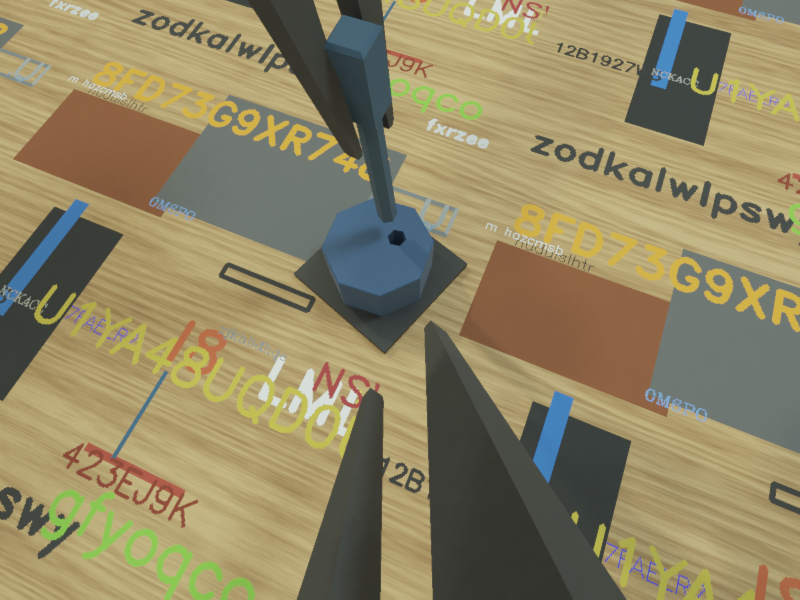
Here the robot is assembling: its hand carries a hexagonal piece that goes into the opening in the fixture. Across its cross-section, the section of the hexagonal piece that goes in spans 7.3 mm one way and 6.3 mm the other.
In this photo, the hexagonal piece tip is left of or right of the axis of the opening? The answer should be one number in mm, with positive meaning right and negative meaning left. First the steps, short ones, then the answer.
Tip at (387, 214), opening at (396, 237)
Gap along the axis ≈ 11.0 mm
Pushed straight in, it lands at (388, 229)
Its miss has a component of 7.6 px left
Scale that way ≈ 2.53 px/mm
Offset = 7.6 / 2.53 = 3.0 mm
Answer: -3.0
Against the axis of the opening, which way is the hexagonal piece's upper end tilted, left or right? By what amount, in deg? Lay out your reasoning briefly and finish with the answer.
Tip at (387, 214)
50 mm back along its center line: (370, 127)
If it were straight, that would be at (380, 118)
The difference has a component of 10.3 px left
At about 3.57 px/mm, that's 10.3 / 3.57 = 2.9 mm
Its upper end leans asin(2.9 / 50) = 3° that way, so its tip points right
Answer: 3° left
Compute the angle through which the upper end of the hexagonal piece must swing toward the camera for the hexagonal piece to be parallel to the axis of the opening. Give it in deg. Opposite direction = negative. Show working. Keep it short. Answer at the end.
If it were straight, the hexagonal piece would be seen about 32° from end-on
It's seen about 29° from end-on
Its upper end leans 32 - 29 = 3° toward the camera, so its tip points away from the camera
Answer: -3
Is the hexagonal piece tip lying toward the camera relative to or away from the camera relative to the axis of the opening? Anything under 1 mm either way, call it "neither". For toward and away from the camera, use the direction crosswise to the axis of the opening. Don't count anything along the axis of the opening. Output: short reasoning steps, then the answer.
Tip at (387, 214), opening at (396, 237)
Gap along the axis ≈ 11.0 mm
Pushed straight in, it lands at (388, 229)
Its miss has a component of 8.5 px away from the camera
Scale that way ≈ 2.22 px/mm
Offset = 8.5 / 2.22 = 3.8 mm
Answer: away
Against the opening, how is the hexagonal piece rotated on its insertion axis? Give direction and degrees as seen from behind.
Anticlockwise 18°
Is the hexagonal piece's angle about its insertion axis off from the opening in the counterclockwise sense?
Yes.
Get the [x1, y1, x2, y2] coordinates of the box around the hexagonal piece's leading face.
[378, 207, 396, 222]
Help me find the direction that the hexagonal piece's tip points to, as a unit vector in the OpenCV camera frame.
[0.07, 0.32, 0.94]
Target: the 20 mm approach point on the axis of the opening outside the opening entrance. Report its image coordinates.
(395, 209)
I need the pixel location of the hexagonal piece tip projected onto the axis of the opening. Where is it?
(396, 223)
